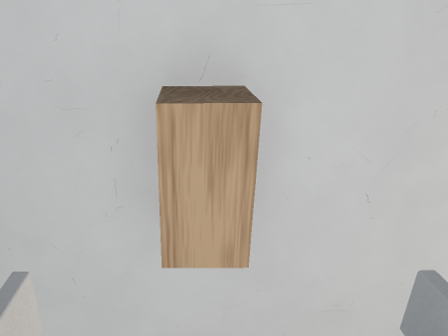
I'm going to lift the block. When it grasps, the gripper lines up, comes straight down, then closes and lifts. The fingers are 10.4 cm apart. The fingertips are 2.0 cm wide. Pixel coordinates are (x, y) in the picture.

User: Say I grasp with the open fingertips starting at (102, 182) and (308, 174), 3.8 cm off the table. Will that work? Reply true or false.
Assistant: true
